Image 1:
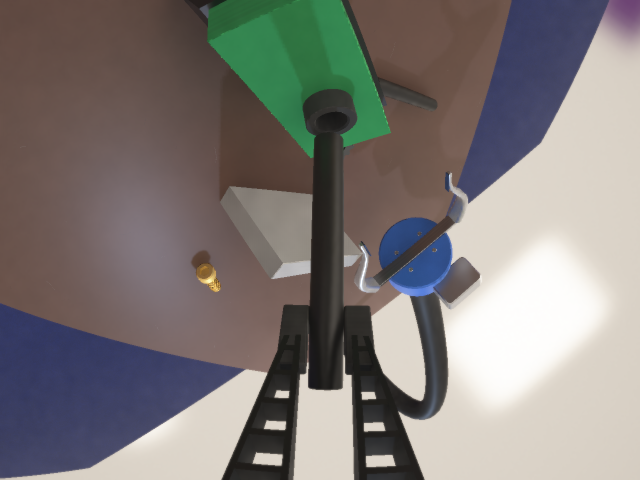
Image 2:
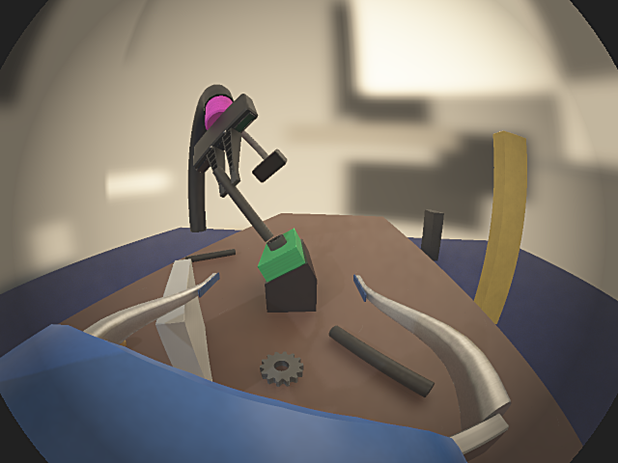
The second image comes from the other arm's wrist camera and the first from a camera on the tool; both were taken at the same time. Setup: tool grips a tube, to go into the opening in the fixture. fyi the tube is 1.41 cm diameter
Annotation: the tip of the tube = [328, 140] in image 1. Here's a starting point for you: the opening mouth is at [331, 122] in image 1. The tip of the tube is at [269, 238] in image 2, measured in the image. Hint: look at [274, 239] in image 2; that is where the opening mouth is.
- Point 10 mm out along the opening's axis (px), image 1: [335, 140]
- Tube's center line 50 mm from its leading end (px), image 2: [244, 207]
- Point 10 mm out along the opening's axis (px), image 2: [271, 232]
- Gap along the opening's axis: 5 mm
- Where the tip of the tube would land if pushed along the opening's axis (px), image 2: [271, 241]
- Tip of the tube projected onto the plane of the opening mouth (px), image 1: [327, 132]
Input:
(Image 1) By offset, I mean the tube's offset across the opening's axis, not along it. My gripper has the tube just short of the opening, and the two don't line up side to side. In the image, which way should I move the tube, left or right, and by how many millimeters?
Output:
Right, 3 mm
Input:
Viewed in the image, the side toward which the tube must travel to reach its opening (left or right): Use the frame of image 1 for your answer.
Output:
Right
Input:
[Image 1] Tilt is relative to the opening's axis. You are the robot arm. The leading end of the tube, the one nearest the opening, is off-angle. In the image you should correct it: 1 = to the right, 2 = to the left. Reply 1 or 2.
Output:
2
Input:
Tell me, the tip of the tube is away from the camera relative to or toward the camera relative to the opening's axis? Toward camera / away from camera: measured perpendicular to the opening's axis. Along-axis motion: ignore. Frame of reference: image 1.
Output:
Away
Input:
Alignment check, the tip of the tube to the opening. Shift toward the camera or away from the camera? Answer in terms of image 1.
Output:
Toward
